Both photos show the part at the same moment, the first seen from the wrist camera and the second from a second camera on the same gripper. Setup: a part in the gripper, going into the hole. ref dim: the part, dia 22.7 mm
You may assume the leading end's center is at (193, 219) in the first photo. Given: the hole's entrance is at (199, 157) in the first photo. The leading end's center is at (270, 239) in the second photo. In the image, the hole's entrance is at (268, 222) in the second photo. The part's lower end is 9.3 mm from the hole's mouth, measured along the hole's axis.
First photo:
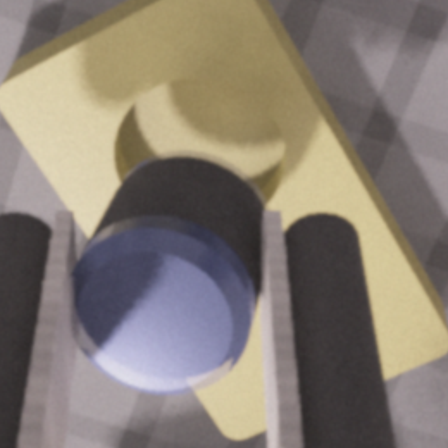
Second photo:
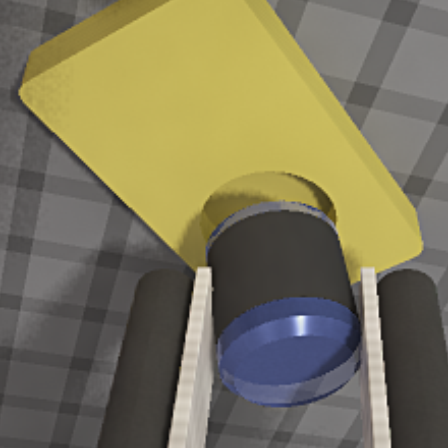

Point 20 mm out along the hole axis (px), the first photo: (189, 226)
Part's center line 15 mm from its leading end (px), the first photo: (173, 272)
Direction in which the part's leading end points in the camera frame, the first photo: [0.16, -0.36, 0.92]
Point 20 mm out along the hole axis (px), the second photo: (271, 306)
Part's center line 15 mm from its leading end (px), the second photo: (283, 308)
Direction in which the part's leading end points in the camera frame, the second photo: [-0.16, -0.70, 0.70]
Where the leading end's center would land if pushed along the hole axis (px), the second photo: (269, 202)
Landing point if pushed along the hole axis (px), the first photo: (197, 188)
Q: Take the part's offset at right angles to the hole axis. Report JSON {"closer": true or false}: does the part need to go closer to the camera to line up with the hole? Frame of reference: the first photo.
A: {"closer": true}
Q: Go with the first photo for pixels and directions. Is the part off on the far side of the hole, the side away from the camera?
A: Yes
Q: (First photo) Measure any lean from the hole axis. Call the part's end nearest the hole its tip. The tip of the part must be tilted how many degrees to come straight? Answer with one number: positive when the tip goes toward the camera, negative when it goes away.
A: +2°
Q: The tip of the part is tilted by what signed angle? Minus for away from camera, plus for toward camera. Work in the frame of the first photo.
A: -2°
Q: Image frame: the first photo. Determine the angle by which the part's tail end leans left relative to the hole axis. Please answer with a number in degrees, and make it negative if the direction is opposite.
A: 6
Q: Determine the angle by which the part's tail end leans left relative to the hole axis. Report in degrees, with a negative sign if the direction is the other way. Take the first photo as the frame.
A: 6
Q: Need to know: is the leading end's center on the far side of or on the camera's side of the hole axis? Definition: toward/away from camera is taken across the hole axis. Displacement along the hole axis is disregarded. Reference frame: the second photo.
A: Camera's side
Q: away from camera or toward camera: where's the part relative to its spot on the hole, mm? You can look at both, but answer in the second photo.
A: toward camera, 5.1 mm
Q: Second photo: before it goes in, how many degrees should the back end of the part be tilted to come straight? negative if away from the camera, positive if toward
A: +3°
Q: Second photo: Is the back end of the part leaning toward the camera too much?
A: No
